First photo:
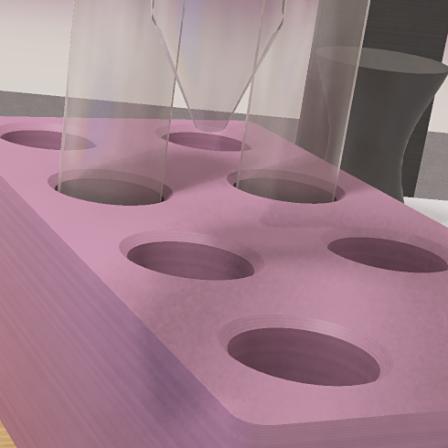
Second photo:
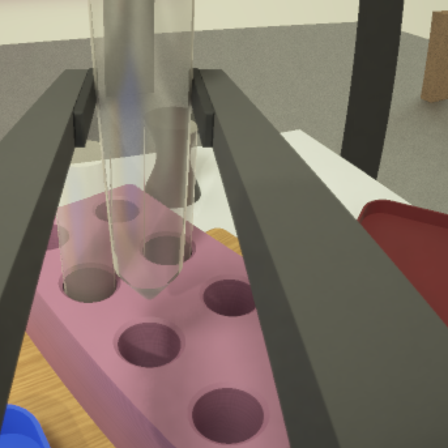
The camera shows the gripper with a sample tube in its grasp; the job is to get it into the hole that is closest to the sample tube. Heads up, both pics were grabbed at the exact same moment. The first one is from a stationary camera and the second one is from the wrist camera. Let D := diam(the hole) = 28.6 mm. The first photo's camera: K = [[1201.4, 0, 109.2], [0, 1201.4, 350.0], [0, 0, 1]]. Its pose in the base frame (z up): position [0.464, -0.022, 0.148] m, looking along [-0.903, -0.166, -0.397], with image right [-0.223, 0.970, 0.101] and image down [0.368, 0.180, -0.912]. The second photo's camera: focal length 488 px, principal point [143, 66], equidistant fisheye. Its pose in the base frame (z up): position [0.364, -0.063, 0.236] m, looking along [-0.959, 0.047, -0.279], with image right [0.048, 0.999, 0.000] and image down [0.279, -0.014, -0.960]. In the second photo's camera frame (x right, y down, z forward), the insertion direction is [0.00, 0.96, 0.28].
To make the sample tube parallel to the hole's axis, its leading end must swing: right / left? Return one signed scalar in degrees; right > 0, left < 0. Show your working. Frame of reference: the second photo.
Leading end at [149, 293]
50 mm back along its center line: [147, 217]
If it were straight, that would be at [149, 194]
The difference has a component of 2.6 px left
At about 2.79 px/mm, that's 2.6 / 2.79 = 0.9 mm
Its tail end leans asin(0.9 / 50) = 1° that way, so its leading end points right
Answer: -1
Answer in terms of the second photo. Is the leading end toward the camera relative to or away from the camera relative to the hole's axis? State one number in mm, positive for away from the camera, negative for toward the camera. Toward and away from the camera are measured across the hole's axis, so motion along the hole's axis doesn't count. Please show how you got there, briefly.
The second photo: leading end at [149, 293], hole at [149, 341]
The first photo: leading end at [210, 125], hole at [191, 254]
Let g be the gap along the axis, d the offset away from the second photo's camera, and s the offset to the right in the second photo
s ≈ -0.3 mm
In the second photo it looks 20.9 mm out along the axis: 0.66 g + 0.75 d = 20.9
In the first photo it looks 27.9 mm out along the axis: 0.95 g + 0.31 d - 0.06 s = 27.9
Solving: g = 28.4 mm, d = 2.9 mm
Answer: +2.9
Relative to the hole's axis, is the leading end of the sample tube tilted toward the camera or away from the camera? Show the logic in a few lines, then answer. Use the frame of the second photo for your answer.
If it were straight, the sample tube would be seen about 47° from end-on
It's seen about 32° from end-on
Its tail end leans 47 - 32 = 15° toward the camera, so its leading end points away from the camera
Answer: Away
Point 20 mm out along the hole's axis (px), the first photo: [203, 166]
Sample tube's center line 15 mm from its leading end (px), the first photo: [214, 59]
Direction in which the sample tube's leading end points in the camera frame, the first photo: [-0.01, 0.79, 0.61]
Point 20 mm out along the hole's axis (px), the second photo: [149, 311]
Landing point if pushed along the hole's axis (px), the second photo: [148, 336]
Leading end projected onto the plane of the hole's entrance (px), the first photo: [193, 250]
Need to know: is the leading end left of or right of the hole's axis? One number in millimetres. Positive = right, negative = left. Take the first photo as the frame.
+0.2
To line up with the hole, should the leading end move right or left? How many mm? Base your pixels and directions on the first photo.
Left, 0.2 mm
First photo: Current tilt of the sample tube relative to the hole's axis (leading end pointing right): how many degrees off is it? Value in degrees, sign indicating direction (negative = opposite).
+4
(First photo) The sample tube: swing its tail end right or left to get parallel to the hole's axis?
Right
